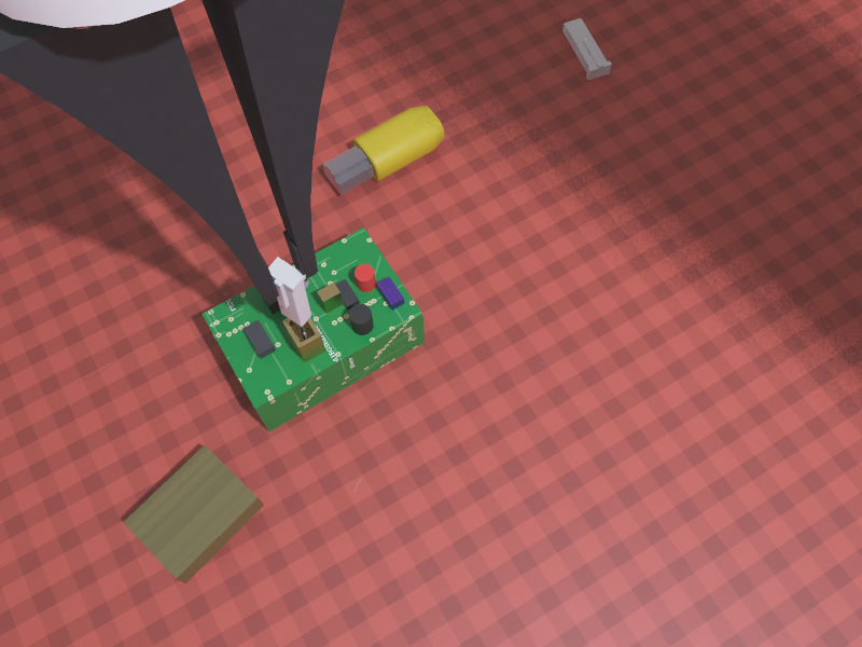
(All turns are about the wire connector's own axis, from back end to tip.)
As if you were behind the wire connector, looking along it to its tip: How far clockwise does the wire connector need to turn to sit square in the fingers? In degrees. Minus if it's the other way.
23.8

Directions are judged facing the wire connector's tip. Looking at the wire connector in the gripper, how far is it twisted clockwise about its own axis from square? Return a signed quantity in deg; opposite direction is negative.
23.8
